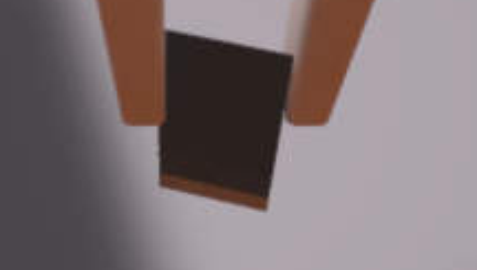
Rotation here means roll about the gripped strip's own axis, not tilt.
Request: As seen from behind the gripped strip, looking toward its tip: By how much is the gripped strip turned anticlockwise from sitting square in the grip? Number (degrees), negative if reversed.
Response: -15.2
